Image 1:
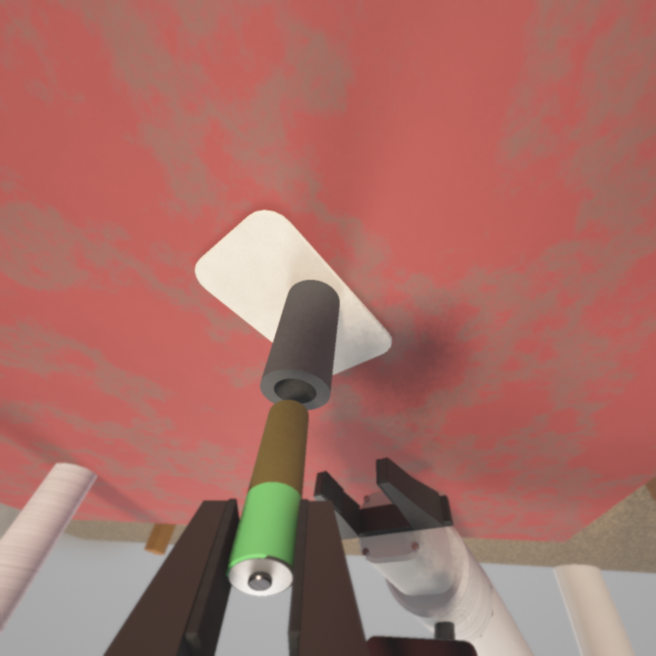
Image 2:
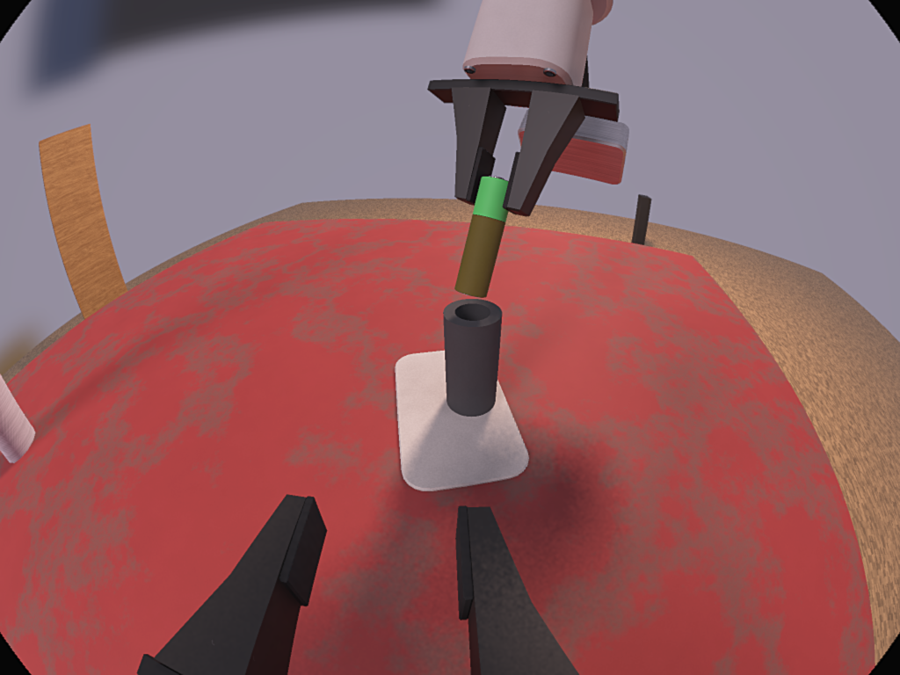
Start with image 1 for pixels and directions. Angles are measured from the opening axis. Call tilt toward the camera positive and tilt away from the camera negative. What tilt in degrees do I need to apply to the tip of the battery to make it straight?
+21°
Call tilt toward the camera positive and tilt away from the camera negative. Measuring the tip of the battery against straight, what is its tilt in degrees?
-21°
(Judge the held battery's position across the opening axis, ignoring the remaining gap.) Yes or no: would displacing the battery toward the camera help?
Yes
